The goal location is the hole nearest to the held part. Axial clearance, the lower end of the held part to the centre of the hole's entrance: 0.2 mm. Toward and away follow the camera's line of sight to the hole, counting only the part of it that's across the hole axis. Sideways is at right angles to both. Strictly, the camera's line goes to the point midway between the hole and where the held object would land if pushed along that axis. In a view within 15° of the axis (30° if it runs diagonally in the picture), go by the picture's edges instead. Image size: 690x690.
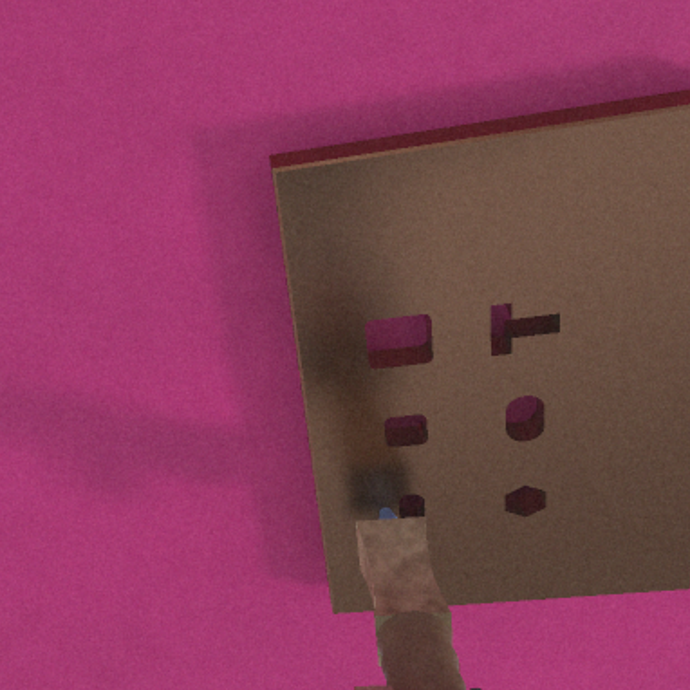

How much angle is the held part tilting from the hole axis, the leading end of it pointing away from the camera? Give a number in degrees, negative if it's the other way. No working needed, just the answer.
1
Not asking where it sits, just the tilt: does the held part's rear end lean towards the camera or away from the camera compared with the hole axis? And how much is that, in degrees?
1° towards
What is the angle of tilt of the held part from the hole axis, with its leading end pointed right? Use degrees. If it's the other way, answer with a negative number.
1
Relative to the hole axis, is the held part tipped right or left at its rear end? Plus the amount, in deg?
1° left
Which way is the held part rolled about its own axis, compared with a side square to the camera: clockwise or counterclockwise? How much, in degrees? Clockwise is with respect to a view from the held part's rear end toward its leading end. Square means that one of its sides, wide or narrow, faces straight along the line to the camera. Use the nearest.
6° clockwise
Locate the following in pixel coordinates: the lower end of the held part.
(385, 516)
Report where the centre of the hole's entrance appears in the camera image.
(412, 511)
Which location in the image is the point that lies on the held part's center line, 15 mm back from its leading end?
(404, 597)
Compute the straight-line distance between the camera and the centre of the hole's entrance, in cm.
17.9 cm
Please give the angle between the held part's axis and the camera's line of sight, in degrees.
47
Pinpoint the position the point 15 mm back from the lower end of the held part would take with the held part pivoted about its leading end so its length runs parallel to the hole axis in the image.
(406, 598)
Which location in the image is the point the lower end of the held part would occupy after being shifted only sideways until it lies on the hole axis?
(412, 512)
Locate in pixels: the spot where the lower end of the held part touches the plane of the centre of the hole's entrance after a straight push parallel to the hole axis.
(385, 515)
